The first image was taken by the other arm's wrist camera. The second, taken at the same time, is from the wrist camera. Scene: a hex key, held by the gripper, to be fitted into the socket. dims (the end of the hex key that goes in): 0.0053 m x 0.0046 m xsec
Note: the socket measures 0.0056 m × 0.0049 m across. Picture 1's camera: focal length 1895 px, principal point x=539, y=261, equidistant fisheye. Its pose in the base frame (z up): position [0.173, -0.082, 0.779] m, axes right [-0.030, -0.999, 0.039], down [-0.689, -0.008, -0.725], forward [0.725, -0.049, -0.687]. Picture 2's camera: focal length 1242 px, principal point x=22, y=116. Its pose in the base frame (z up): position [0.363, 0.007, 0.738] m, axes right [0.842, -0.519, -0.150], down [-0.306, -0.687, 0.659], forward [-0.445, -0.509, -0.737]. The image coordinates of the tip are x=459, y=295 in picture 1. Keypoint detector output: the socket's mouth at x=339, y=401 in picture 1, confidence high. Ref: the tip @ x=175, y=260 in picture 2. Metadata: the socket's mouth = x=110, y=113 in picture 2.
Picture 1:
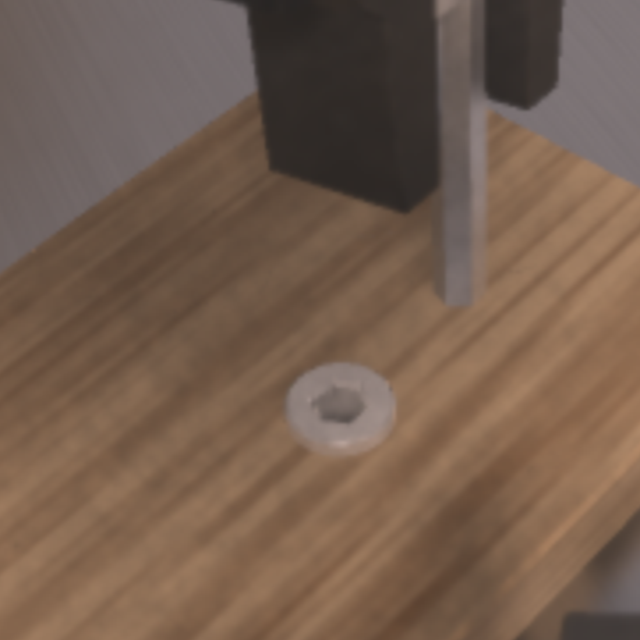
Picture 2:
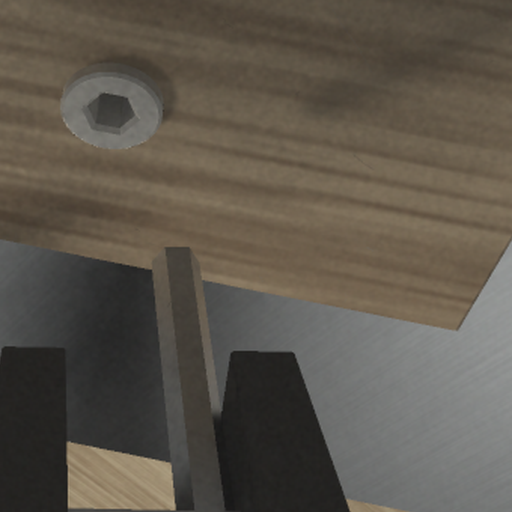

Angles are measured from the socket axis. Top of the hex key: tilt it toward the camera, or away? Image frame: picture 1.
Toward

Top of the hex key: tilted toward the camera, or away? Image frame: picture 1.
Away

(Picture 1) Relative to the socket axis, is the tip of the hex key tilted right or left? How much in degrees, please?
right, 1 degree

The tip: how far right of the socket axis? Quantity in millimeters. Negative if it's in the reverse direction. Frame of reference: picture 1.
12.6

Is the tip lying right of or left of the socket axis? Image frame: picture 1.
right

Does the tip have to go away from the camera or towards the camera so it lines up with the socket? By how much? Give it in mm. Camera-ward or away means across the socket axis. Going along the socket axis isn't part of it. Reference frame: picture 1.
towards, 2.3 mm

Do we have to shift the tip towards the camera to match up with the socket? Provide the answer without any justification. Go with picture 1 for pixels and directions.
yes

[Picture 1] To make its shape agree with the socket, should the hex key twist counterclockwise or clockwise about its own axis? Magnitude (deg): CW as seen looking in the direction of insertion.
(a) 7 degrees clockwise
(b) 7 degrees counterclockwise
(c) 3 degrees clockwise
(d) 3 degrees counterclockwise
a
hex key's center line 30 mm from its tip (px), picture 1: x=456, y=29
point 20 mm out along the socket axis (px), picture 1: x=332, y=262
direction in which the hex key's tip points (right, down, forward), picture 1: [-0.01, 0.83, 0.56]
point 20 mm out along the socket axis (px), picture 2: x=91, y=241
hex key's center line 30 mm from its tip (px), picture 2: x=202, y=482
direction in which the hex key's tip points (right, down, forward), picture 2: [0.02, -0.58, 0.81]
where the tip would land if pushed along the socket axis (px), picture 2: x=181, y=179
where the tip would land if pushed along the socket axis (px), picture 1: x=458, y=382

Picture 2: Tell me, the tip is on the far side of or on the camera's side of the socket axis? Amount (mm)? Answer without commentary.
far side, 9.1 mm

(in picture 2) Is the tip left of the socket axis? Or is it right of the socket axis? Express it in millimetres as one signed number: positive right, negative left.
9.0

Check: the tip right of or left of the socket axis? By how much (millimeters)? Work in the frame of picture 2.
right, 9.0 mm
